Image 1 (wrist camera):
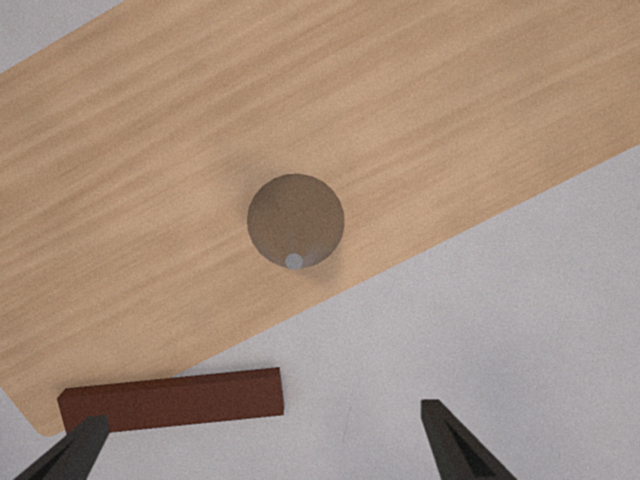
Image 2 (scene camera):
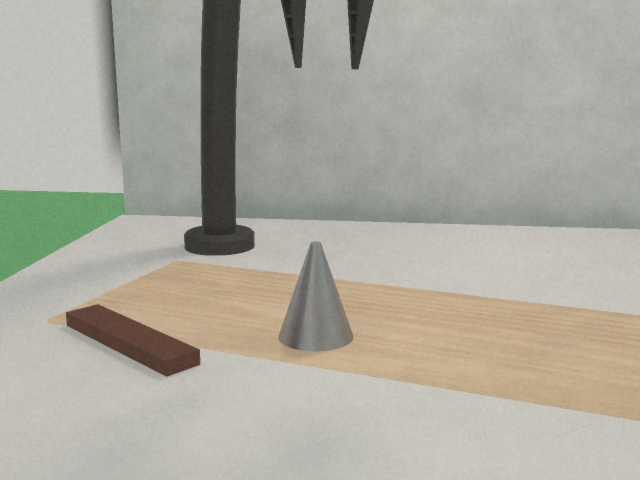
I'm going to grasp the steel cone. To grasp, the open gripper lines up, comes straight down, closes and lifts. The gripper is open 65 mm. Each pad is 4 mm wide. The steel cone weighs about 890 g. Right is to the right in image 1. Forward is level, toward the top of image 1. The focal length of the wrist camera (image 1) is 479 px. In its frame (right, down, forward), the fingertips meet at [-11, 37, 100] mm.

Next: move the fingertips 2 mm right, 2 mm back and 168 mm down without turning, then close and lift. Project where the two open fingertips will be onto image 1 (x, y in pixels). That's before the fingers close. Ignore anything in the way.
[232, 230] and [351, 225]

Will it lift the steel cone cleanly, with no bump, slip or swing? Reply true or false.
false

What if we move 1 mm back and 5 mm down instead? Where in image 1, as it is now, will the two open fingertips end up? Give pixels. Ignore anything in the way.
[117, 411] and [415, 397]

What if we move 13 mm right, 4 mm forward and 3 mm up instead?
[168, 416] and [490, 400]
